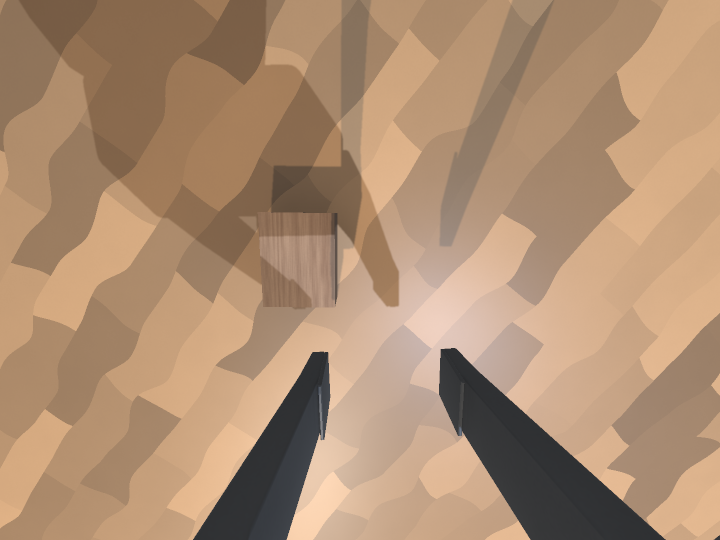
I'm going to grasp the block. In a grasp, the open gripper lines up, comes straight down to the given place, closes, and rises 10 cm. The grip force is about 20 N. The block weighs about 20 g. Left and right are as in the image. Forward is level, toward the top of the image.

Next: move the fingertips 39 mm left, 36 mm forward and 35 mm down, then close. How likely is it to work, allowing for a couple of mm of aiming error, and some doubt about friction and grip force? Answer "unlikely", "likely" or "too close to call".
likely

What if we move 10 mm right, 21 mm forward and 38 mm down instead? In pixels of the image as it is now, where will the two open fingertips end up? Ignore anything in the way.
(353, 297) and (439, 295)

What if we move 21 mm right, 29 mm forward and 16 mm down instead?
(378, 294) and (478, 292)

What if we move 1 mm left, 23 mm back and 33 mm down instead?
(333, 378) and (416, 375)
